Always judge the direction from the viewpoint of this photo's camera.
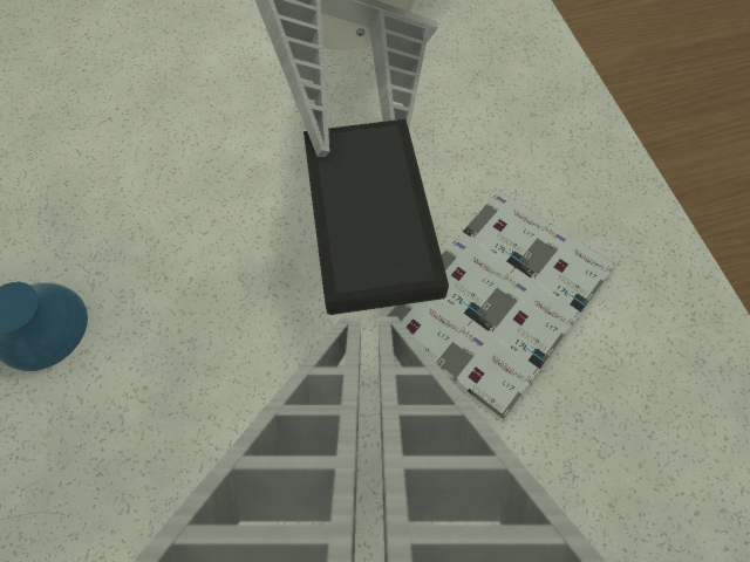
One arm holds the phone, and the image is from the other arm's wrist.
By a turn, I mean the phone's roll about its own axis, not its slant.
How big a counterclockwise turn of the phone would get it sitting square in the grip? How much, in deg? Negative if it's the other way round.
-25.7
